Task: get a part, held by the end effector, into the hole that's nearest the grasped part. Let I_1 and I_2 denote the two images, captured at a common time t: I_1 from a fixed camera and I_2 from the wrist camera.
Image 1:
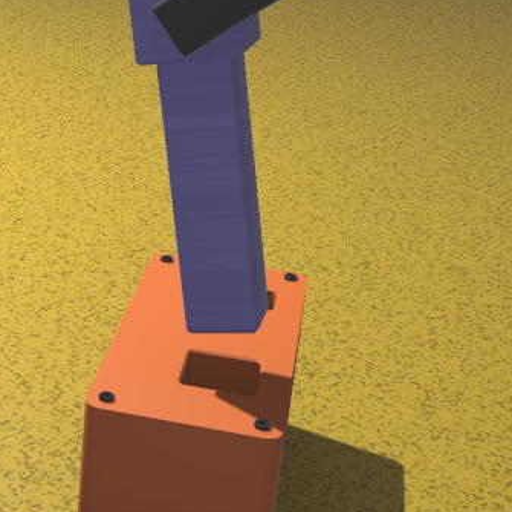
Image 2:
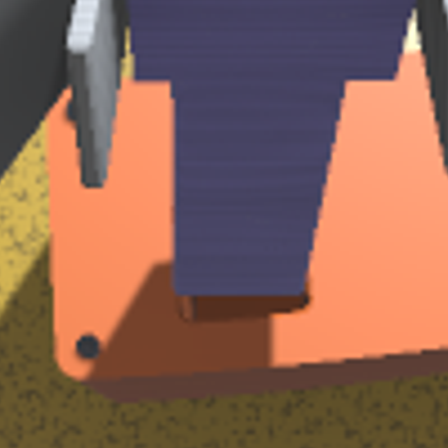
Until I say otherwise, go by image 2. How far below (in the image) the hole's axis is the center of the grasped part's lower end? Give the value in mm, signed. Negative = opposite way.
0.3
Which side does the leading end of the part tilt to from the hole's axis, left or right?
left
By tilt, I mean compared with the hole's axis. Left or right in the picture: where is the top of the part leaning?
Right
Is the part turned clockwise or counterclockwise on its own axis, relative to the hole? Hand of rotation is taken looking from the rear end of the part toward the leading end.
clockwise
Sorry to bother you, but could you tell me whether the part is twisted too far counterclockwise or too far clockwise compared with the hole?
Clockwise
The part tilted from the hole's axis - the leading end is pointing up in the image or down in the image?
down
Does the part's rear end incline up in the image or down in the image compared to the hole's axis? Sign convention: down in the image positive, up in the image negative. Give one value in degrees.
-12
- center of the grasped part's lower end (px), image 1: [228, 322]
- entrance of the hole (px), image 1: [221, 371]
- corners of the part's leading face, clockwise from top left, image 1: [203, 312], [264, 311], [254, 333], [191, 333]
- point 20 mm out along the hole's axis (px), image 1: [228, 308]
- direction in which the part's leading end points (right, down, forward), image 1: [0.14, 0.96, 0.23]
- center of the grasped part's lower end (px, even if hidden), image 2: [237, 240]
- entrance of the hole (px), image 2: [240, 255]
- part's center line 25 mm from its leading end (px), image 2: [243, 173]
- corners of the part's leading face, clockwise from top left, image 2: [181, 191], [291, 190], [296, 291], [181, 291]
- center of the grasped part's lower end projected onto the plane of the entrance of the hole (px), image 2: [241, 257]
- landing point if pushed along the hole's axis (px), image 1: [222, 372]
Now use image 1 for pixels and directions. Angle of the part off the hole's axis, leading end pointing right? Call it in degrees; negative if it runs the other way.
12
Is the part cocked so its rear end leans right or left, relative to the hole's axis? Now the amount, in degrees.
12° left
